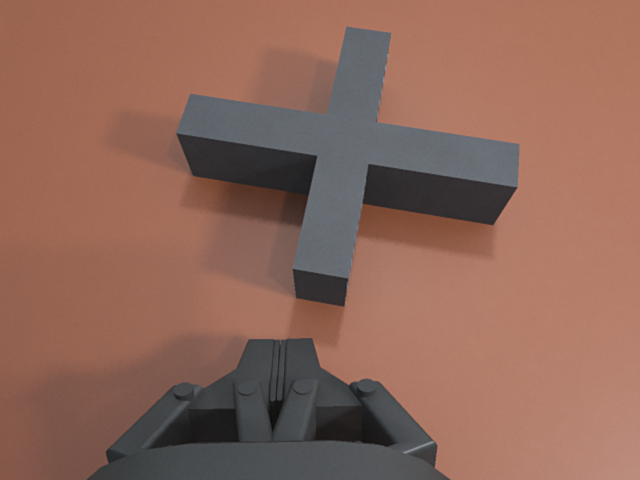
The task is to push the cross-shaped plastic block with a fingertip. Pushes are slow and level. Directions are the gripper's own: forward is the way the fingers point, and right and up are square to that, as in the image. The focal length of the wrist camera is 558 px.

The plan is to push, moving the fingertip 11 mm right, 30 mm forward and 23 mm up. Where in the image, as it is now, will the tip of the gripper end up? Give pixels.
(317, 239)

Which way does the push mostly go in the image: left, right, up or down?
up

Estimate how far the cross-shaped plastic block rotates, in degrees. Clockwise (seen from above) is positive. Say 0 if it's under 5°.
0
